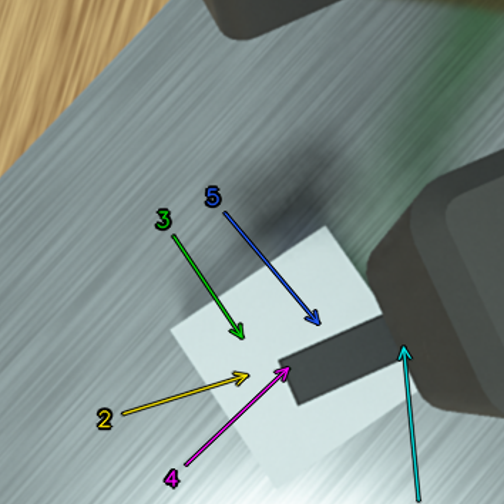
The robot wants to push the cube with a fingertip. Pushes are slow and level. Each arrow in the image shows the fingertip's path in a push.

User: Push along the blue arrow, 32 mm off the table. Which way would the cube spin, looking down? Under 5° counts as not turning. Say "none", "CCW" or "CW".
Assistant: CW
